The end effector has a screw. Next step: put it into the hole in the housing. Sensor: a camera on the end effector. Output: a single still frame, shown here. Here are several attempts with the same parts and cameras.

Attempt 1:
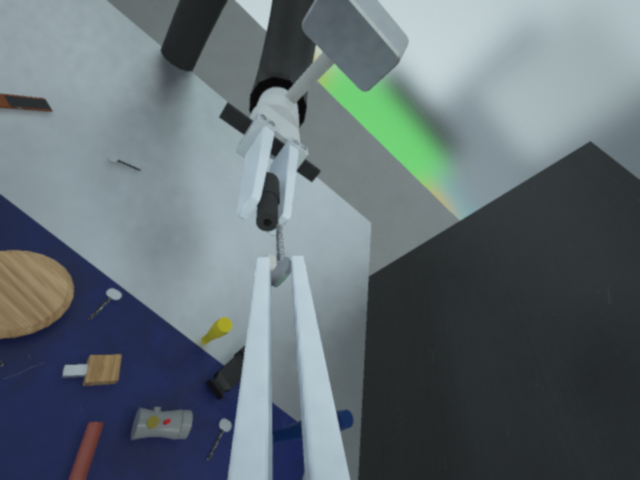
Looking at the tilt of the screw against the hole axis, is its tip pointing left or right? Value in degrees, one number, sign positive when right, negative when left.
0

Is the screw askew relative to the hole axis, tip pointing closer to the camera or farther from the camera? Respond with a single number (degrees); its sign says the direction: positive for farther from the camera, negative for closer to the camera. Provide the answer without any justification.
0

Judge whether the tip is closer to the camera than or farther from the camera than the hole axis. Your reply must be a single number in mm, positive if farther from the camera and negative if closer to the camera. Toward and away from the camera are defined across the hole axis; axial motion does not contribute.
2.4

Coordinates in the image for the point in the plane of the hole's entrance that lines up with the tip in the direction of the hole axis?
(279, 226)

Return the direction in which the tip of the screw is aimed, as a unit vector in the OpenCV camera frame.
[-0.12, -0.62, 0.77]

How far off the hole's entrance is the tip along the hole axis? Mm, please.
0.2 mm

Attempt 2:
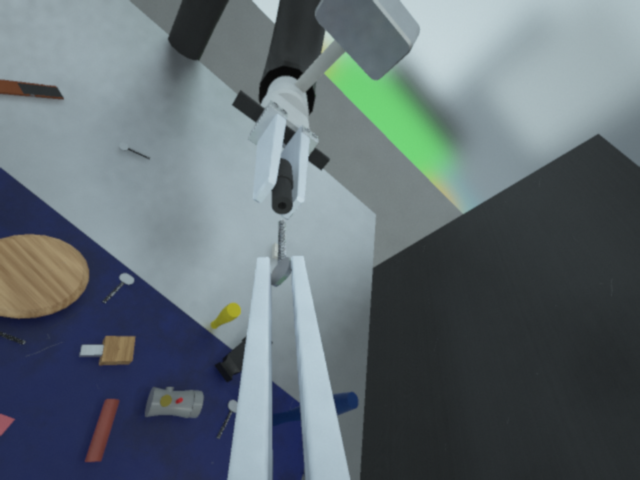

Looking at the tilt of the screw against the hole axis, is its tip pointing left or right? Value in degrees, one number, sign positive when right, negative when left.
2

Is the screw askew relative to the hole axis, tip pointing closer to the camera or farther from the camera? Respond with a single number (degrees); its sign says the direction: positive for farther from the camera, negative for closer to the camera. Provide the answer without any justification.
-3

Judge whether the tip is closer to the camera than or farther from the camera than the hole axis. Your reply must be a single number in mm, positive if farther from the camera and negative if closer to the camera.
3.5

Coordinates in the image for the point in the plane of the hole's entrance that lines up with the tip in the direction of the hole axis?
(281, 211)

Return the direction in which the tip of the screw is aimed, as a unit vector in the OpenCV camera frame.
[-0.08, -0.68, 0.73]

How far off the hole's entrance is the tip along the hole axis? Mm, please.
10.9 mm

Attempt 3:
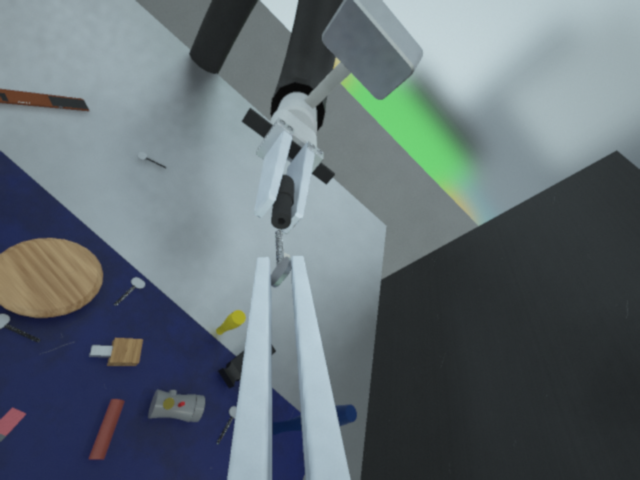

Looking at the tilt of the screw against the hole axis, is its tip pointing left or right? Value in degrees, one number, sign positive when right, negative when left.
-4

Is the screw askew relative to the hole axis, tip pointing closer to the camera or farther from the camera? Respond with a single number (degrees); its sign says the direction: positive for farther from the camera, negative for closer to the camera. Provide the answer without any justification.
7

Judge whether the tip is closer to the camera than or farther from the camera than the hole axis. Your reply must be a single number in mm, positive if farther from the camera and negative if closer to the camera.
-0.7

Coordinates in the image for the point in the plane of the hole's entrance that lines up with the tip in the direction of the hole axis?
(279, 220)

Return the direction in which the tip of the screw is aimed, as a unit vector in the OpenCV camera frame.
[-0.14, -0.54, 0.83]

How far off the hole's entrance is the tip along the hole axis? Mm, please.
12.1 mm
